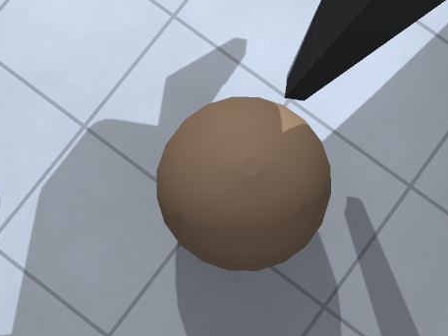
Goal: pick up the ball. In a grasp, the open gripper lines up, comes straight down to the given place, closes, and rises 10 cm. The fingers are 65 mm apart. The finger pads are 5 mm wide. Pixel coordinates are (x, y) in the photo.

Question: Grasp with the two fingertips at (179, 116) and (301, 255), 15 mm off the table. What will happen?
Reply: It's held firmly, and lifts cleanly.
